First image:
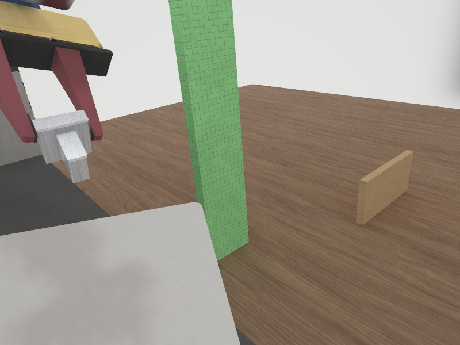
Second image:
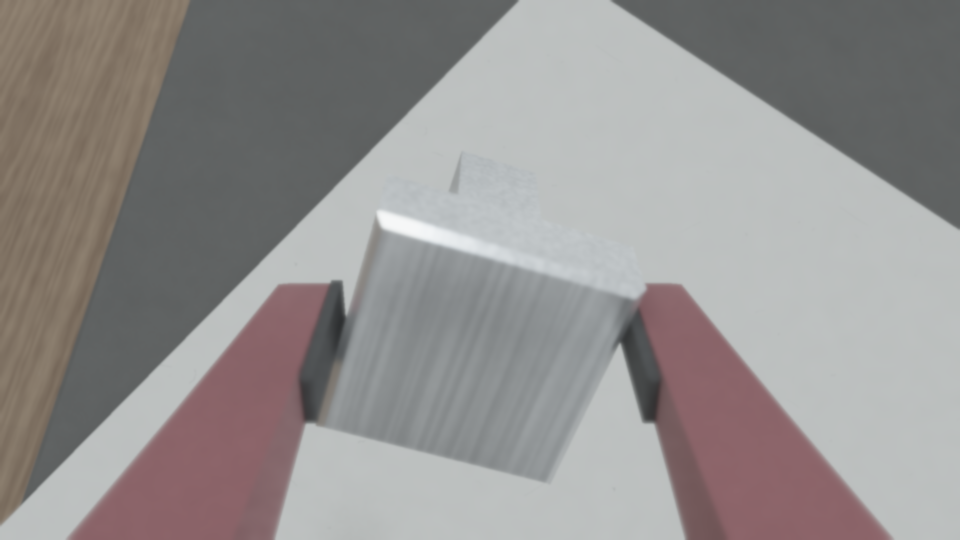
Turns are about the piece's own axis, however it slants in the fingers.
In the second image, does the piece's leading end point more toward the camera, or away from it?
away
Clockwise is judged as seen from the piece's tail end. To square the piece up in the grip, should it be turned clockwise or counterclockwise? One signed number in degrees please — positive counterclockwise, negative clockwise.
18
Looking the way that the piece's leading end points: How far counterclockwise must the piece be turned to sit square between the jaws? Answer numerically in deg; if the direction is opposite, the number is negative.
18
